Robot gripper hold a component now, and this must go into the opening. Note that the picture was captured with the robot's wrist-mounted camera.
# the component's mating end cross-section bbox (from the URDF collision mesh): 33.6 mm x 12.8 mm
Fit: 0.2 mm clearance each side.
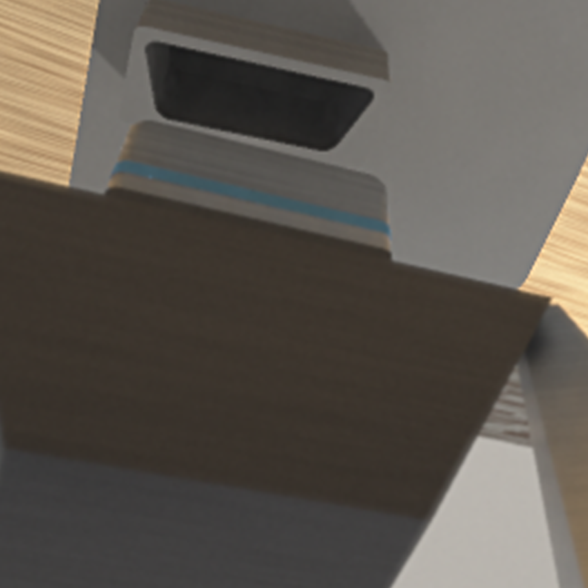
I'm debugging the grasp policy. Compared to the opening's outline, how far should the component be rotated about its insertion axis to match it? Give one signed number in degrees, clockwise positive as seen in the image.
-3°
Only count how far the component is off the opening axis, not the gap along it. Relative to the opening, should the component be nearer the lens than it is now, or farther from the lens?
Nearer
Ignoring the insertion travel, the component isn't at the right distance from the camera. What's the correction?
Bring it closer to the camera.
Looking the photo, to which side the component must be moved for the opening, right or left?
Left
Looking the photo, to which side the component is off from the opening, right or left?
Right
